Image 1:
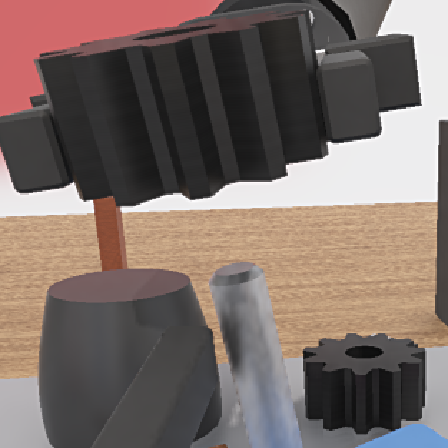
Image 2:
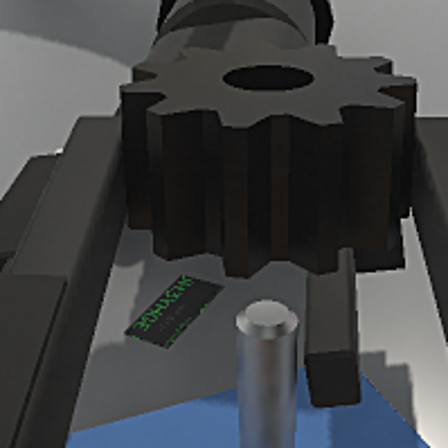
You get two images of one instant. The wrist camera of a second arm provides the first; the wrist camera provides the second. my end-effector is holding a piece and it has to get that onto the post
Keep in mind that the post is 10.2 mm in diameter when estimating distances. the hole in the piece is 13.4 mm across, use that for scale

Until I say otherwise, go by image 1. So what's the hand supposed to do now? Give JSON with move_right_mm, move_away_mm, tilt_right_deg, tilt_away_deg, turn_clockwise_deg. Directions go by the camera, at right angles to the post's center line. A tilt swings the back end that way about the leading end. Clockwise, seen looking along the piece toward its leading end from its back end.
{"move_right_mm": 0.3, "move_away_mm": 0.4, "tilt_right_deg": 1, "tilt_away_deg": 4, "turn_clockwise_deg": 0}
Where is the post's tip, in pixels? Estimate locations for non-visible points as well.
(234, 268)
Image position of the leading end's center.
(208, 165)
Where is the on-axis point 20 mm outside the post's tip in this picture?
(207, 157)
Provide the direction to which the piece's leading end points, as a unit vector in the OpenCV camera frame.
[0.14, 0.88, 0.46]
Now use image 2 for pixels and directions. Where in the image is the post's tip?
(267, 313)
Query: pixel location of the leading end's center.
(268, 210)
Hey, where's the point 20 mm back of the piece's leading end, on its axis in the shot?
(268, 86)
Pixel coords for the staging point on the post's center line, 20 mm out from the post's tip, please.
(267, 205)
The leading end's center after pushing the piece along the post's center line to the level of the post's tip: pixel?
(268, 311)
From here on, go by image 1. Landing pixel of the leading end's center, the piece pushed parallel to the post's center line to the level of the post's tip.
(233, 269)
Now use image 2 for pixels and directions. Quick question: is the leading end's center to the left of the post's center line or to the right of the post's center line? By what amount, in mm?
Right, 0.2 mm
